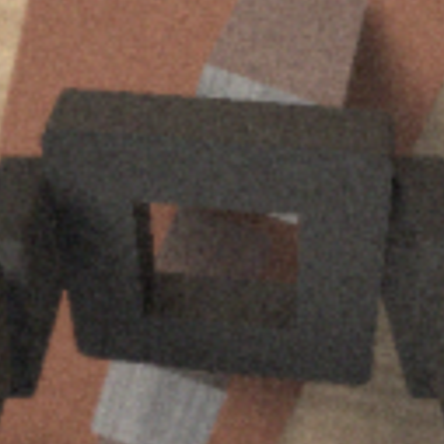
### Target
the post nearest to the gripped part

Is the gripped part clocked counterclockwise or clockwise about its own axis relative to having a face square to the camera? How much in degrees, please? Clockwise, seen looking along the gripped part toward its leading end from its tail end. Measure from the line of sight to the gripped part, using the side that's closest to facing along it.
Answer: counterclockwise, 10 deg

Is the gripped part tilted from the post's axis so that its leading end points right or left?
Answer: left

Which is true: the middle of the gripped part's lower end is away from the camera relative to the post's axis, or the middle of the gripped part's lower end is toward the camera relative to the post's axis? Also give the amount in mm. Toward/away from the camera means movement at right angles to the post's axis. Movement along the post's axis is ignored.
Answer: away, 4 mm

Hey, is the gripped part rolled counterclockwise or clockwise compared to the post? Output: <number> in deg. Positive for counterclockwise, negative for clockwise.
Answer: 16

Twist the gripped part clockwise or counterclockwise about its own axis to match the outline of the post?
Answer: clockwise

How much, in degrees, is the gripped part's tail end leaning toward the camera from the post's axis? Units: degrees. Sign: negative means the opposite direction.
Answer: -9

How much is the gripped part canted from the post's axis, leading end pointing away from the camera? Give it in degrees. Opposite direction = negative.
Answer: -9

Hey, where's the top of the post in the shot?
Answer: (251,146)

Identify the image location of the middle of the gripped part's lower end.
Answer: (227,223)

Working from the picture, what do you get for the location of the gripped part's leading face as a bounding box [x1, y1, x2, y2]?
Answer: [56, 85, 397, 341]

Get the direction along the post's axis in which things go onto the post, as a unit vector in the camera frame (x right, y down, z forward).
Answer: [0.20, -0.52, 0.83]

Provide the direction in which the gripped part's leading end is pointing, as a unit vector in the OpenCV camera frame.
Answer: [0.15, -0.67, 0.73]

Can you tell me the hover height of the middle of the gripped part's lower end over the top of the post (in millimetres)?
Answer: 14 mm

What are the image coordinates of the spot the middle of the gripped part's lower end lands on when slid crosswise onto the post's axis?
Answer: (232,198)

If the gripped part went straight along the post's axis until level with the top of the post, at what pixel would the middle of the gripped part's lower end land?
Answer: (246,170)
